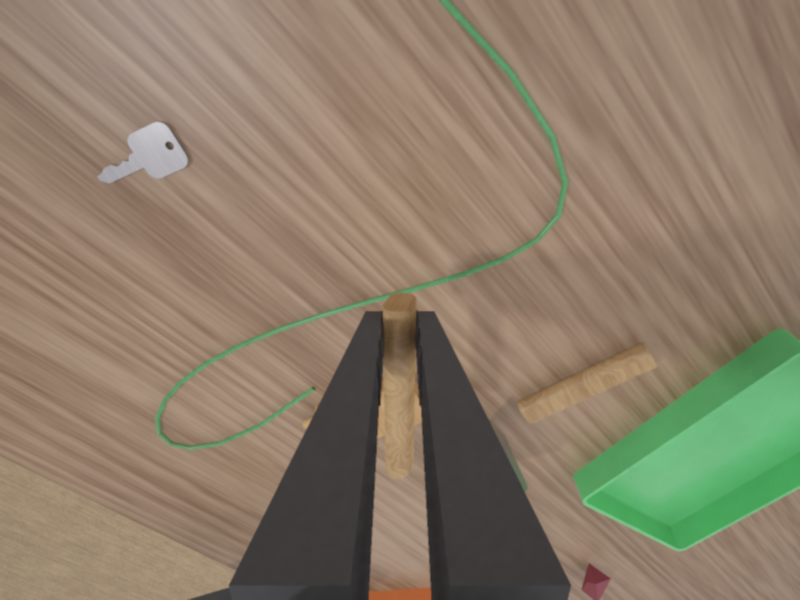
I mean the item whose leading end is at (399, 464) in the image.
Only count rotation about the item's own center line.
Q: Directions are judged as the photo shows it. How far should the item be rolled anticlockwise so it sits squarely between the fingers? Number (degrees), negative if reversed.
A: 15
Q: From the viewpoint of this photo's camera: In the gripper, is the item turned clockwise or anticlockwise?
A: Clockwise
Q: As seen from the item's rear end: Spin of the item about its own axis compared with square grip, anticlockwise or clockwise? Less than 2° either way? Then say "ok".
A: Clockwise
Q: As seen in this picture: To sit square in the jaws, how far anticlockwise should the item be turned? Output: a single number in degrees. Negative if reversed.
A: 15
